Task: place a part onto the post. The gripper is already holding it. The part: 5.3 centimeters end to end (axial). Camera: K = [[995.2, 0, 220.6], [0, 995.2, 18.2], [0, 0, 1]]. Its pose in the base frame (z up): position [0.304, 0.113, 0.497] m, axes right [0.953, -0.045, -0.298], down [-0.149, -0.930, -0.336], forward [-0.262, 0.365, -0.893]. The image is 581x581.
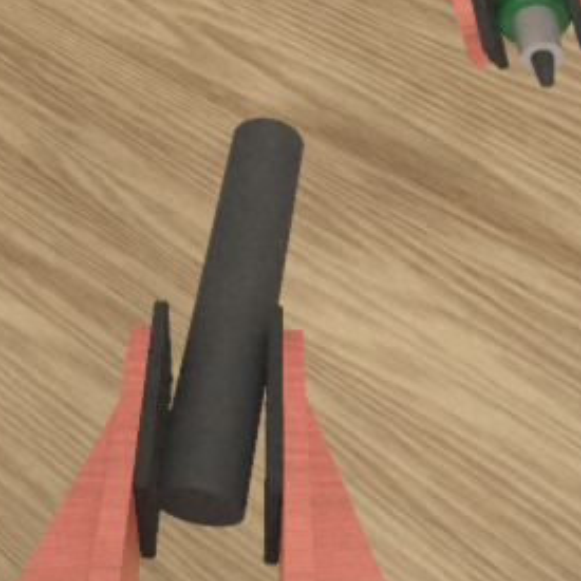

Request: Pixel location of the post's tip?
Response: [547, 82]

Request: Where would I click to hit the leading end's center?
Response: [268, 140]

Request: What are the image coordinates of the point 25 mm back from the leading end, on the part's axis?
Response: [240, 285]

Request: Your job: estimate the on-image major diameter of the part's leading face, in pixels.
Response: 71

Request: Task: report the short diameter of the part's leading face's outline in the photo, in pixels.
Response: 45

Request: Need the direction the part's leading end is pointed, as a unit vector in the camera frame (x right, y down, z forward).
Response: [0.18, -0.69, 0.70]

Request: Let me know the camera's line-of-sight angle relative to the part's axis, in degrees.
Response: 51

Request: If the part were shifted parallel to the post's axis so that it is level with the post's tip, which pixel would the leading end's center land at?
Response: [268, 136]

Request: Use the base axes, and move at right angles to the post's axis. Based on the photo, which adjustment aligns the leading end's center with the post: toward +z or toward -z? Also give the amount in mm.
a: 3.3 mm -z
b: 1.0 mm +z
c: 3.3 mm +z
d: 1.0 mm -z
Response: c

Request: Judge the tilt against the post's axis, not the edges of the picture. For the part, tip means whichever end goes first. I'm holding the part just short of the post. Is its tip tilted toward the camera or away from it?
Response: Toward the camera.

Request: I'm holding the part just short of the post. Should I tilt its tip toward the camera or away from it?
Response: Away from the camera.

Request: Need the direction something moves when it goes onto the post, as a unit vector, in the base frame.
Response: [0.00, 0.87, -0.49]

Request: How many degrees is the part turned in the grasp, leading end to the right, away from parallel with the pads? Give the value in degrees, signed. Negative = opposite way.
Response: 8

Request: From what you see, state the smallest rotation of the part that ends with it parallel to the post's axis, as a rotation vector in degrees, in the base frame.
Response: [-3, 3, 5]

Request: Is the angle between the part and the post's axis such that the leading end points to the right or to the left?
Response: Right

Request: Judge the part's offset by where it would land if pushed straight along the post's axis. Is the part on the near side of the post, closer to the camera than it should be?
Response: No
